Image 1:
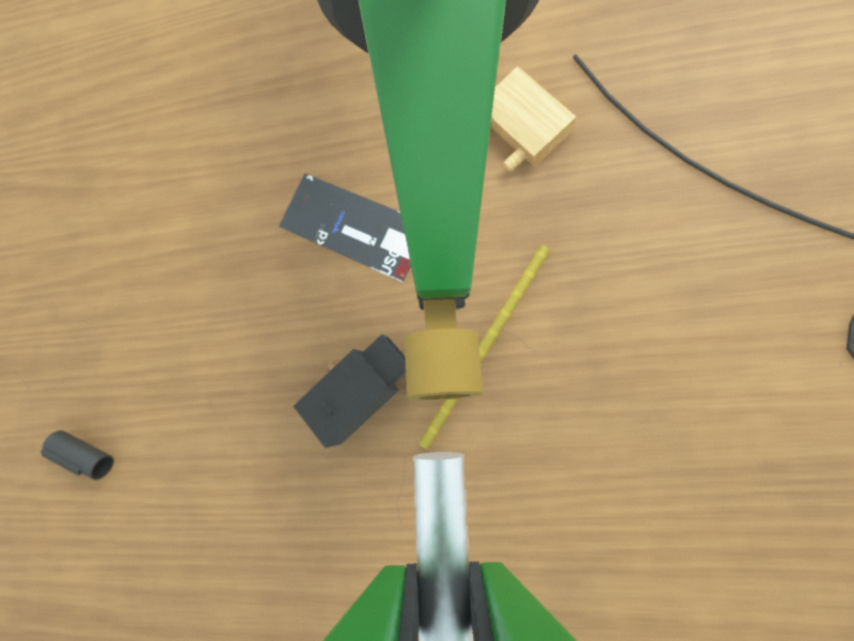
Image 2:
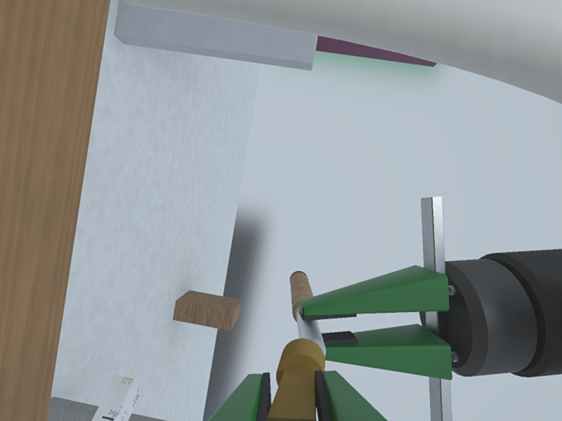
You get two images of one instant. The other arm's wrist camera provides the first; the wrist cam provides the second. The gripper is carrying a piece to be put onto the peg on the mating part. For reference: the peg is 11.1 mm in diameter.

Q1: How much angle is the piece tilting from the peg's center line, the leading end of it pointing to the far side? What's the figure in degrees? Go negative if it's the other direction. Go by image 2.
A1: 0

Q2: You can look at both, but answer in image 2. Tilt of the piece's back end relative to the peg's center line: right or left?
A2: Left

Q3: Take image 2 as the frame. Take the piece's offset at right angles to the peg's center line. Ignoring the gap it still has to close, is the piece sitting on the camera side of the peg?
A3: Yes

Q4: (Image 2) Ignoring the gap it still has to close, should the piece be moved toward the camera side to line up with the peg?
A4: No

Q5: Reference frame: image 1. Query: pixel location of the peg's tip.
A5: (438, 455)

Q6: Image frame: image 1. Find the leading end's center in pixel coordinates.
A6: (445, 396)

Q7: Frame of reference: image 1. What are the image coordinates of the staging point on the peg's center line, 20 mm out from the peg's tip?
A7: (435, 363)

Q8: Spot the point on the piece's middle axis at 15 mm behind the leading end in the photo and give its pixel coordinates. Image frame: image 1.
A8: (441, 333)

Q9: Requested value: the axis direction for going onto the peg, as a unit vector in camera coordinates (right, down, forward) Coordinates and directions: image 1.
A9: [0.04, 0.99, -0.11]

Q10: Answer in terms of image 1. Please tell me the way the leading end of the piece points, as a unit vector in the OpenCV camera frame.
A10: [0.06, 0.97, -0.23]

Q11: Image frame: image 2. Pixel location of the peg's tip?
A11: (313, 351)

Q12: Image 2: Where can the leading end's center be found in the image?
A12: (303, 359)

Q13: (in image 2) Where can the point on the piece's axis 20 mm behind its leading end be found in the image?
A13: (298, 387)

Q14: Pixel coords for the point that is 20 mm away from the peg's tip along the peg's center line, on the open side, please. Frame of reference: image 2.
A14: (317, 373)

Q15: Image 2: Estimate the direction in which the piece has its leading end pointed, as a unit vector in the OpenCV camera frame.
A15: [0.14, -0.03, 0.99]

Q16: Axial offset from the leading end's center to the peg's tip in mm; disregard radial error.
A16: 12.4 mm

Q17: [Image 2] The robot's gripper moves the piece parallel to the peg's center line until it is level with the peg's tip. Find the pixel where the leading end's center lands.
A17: (301, 346)

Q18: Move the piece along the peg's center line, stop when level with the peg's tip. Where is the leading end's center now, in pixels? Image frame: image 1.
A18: (447, 452)

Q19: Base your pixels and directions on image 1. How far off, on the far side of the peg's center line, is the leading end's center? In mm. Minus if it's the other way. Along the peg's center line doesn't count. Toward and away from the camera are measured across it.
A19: 5.0

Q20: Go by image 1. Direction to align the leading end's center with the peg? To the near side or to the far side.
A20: Near side
